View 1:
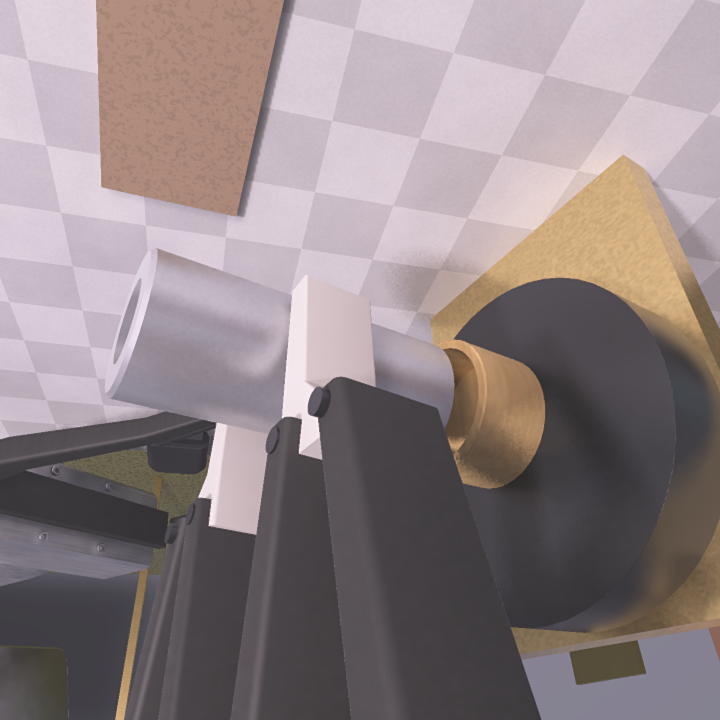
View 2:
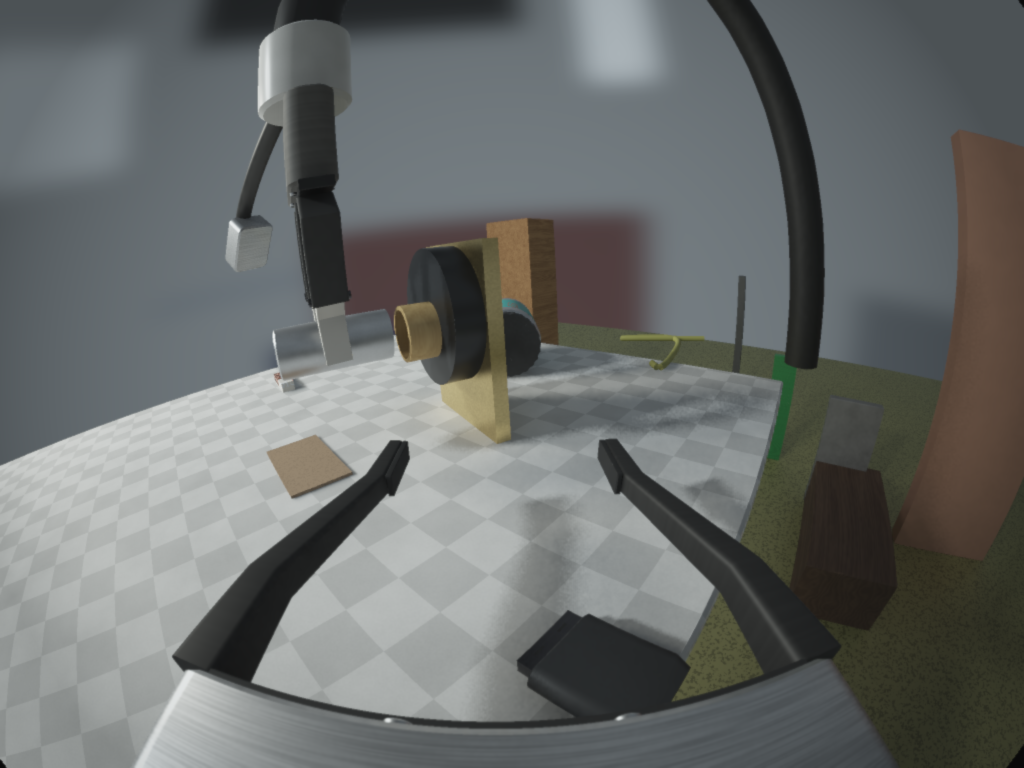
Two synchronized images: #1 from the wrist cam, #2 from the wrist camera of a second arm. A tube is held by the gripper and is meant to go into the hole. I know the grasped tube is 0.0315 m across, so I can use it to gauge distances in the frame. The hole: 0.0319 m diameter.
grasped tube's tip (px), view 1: (414,402)
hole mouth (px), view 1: (437,405)
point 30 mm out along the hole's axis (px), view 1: (340,377)
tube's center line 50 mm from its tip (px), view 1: (228,349)
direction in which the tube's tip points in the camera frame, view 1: [0.85, 0.27, 0.45]
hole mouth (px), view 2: (401,334)
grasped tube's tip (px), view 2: (387,333)
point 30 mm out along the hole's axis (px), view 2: (356,343)
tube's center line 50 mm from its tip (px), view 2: (310,348)
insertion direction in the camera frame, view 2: [0.86, -0.21, 0.47]
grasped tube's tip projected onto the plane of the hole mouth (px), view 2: (400,331)
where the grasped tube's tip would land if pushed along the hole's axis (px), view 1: (441,410)

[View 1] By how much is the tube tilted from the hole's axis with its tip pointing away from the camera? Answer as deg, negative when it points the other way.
-0.3

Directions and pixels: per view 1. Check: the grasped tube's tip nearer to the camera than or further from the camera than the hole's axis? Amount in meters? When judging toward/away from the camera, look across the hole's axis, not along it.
nearer, 0.0023 m

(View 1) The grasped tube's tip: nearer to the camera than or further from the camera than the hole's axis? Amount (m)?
nearer, 0.0023 m
